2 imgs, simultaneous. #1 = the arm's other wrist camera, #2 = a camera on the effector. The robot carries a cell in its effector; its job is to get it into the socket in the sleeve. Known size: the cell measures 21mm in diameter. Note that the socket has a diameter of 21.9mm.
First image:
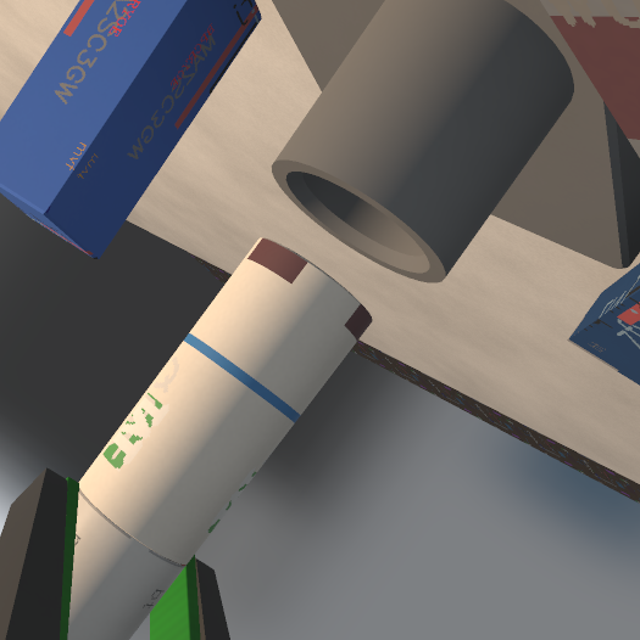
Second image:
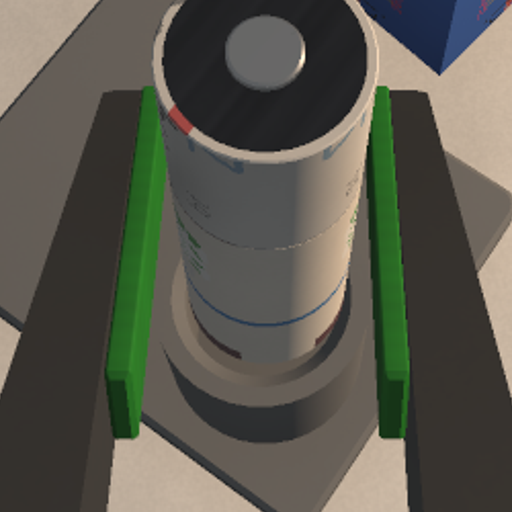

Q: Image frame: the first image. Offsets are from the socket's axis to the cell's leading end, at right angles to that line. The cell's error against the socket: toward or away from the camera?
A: Toward
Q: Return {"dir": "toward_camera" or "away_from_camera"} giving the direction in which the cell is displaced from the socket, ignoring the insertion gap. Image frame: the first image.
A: {"dir": "toward_camera"}
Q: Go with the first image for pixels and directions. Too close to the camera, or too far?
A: Too close.
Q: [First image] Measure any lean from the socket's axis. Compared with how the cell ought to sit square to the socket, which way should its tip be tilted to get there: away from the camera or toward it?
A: Away from the camera
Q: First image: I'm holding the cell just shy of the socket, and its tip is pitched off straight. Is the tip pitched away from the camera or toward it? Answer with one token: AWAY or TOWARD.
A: TOWARD
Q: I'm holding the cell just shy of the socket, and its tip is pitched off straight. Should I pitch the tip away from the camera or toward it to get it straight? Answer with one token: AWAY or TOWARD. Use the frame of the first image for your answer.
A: AWAY
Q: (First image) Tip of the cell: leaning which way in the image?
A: Right
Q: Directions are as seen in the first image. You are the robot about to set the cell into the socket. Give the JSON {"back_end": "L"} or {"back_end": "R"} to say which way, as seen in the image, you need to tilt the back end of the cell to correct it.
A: {"back_end": "R"}
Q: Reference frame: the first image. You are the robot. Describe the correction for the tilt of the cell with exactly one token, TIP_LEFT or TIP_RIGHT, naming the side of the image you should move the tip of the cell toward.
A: TIP_LEFT
